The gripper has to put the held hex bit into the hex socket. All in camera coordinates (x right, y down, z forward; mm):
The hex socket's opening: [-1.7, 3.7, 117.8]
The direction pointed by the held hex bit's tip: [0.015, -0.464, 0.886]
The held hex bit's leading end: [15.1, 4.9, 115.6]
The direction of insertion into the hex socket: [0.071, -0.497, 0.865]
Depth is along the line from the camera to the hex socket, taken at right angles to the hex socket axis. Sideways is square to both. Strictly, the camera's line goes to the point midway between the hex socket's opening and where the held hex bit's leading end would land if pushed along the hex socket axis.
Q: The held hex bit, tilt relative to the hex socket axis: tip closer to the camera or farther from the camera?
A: farther
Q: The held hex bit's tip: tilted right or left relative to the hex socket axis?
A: left
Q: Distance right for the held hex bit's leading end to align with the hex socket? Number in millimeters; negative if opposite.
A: -16.9
